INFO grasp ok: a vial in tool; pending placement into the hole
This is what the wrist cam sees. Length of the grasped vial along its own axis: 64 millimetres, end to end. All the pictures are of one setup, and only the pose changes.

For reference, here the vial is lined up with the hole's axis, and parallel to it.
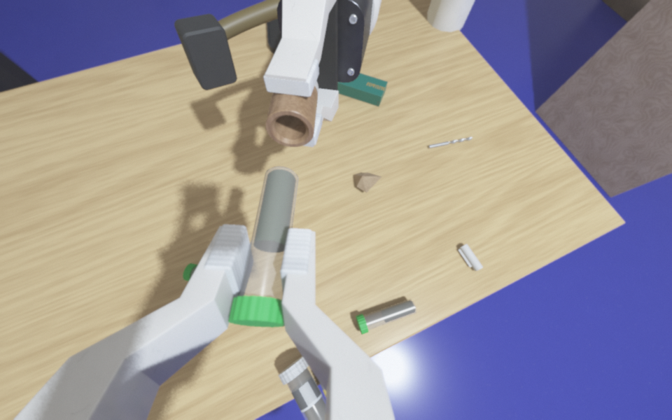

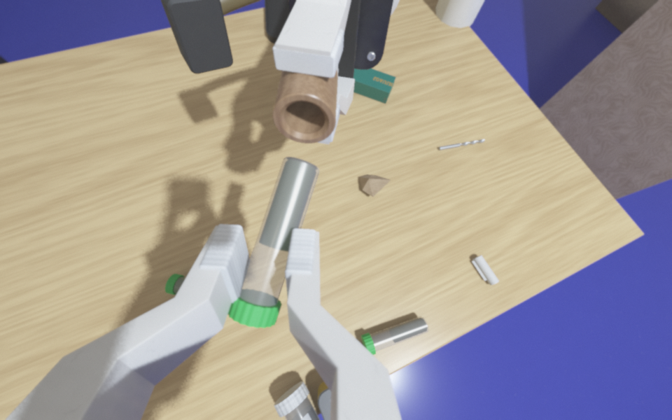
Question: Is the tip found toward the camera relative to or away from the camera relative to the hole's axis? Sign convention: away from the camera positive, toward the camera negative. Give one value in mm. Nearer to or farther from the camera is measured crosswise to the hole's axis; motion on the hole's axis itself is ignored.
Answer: +9.9
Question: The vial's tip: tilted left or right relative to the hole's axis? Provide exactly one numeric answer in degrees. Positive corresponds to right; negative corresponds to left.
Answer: +11

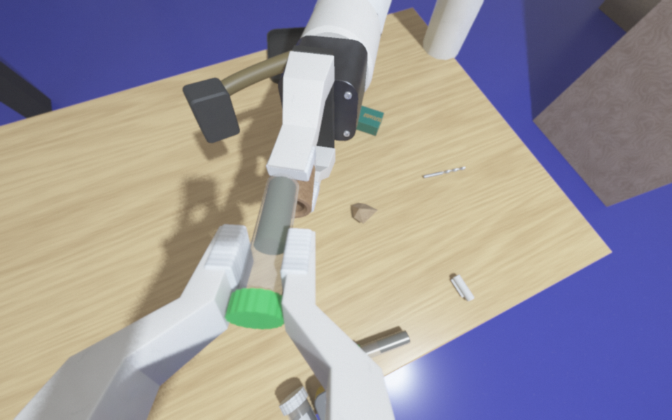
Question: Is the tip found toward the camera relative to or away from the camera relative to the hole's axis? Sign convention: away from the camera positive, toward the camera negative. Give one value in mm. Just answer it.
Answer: -26.6
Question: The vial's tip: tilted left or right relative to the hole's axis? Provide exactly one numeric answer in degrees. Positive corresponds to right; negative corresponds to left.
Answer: +1

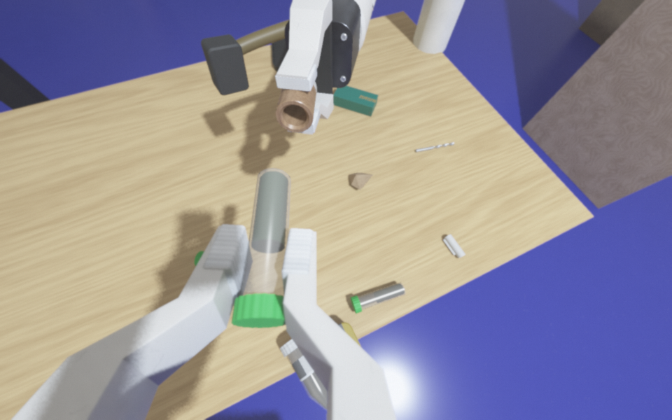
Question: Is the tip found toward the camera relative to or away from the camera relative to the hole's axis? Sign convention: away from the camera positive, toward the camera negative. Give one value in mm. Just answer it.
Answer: -17.5
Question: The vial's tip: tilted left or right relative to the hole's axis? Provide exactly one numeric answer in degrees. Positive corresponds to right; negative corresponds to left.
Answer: -5

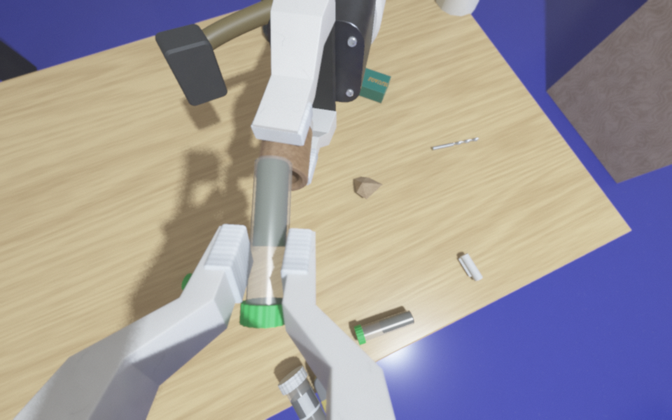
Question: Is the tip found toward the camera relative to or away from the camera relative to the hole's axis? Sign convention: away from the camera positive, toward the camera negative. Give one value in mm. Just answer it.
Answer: -16.9
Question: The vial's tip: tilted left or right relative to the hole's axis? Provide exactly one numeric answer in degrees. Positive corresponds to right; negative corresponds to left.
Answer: -6

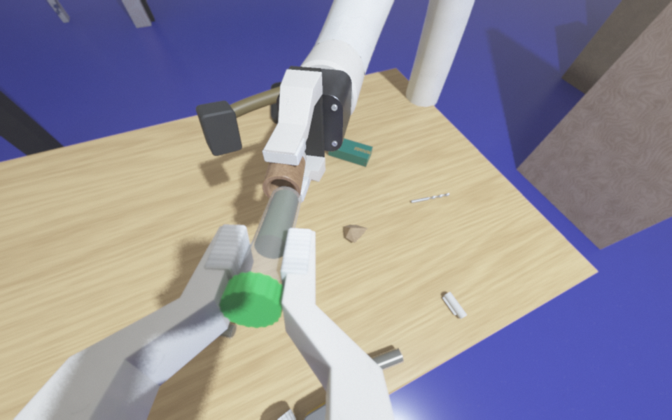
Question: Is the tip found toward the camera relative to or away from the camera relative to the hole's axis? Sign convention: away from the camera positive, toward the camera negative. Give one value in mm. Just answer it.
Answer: -27.1
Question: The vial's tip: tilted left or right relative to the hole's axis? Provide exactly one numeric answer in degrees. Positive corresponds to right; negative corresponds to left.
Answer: +3

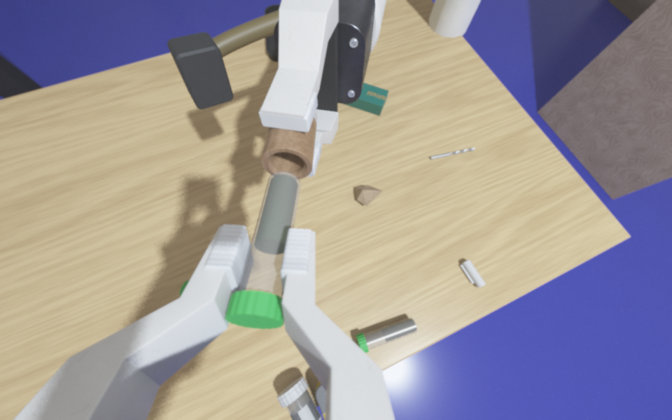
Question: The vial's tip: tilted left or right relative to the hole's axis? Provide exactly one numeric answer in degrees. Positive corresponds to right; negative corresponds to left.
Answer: +2

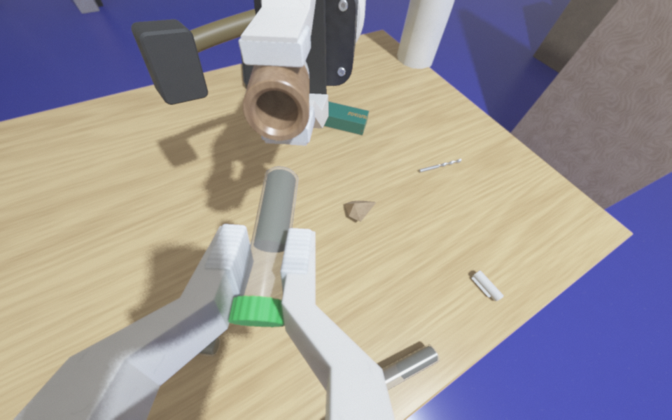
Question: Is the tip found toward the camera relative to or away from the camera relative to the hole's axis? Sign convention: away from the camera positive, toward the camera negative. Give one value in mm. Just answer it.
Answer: +29.7
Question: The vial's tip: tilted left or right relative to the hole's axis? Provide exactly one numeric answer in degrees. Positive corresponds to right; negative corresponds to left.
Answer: +3
